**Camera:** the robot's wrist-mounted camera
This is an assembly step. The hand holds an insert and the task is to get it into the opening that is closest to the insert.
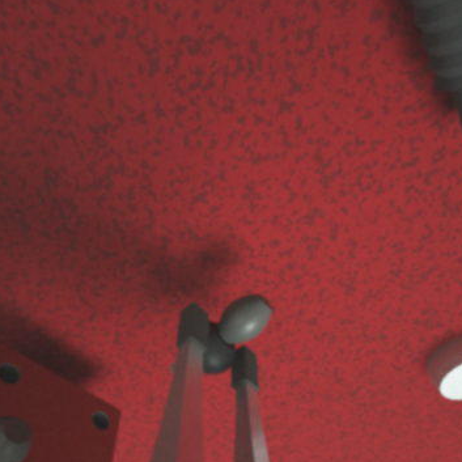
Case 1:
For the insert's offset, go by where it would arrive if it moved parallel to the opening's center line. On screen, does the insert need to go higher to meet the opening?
Yes

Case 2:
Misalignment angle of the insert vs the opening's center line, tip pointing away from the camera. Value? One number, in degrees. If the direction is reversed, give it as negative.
-6

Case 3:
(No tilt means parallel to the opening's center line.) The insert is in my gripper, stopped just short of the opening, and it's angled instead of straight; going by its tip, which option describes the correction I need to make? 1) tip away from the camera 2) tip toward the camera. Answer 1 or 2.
1
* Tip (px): [177, 372]
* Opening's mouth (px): [101, 420]
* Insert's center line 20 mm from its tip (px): [214, 343]
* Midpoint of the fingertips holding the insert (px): [220, 334]

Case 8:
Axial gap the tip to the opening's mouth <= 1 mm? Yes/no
No
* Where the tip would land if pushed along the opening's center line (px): [103, 423]
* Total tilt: 7°
